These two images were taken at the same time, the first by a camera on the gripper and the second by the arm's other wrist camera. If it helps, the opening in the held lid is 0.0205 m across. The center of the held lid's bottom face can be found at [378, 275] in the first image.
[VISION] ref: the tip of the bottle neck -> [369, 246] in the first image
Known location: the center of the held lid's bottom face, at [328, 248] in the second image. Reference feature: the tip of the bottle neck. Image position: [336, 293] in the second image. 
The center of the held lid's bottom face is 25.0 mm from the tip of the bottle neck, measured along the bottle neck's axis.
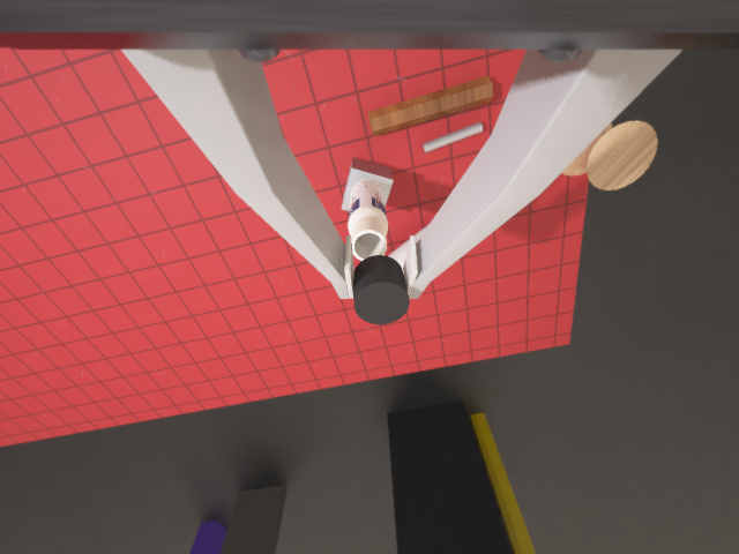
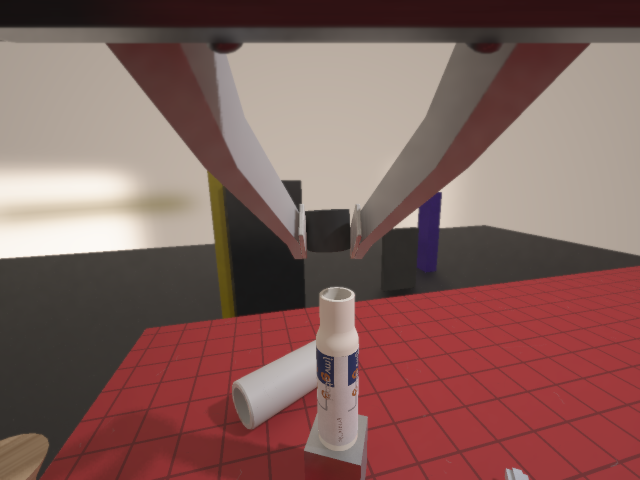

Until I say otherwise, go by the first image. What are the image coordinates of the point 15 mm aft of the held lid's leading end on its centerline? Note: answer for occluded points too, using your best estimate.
[380, 295]
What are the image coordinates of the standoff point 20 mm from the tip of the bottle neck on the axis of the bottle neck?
[369, 264]
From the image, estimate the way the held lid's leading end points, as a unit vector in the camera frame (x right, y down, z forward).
[-0.05, -0.59, 0.81]
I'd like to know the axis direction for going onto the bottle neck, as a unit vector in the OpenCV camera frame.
[-0.02, -0.52, 0.85]
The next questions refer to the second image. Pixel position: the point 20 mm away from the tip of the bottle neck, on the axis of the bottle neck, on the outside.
[336, 258]
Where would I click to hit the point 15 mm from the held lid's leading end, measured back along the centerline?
[327, 221]
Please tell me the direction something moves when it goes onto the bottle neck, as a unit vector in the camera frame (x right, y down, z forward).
[0.02, 0.98, 0.22]
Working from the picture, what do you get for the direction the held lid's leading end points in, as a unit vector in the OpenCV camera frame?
[0.05, 0.99, 0.14]
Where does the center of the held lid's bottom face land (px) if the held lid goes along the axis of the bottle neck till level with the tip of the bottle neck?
[329, 291]
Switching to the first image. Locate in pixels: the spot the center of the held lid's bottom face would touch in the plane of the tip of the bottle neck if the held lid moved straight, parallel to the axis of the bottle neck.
[376, 252]
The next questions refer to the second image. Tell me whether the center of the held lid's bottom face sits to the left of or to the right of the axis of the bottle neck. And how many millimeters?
4.1 mm left
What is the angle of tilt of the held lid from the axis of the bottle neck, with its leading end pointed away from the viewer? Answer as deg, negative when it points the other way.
-5
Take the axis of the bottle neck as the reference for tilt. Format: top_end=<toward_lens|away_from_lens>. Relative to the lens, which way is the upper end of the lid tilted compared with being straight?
top_end=away_from_lens
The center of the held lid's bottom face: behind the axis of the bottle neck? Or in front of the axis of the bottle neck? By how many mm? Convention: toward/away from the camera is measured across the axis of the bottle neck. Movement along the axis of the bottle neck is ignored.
3.1 mm behind
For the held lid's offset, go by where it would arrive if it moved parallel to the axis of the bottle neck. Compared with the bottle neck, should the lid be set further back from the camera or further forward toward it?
Further forward
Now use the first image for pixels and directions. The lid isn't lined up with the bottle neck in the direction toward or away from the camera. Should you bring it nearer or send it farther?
Nearer
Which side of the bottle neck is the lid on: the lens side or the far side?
the far side
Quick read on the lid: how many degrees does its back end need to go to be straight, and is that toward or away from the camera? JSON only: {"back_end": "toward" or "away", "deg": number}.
{"back_end": "toward", "deg": 5}
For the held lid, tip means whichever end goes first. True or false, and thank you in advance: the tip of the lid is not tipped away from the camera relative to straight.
True
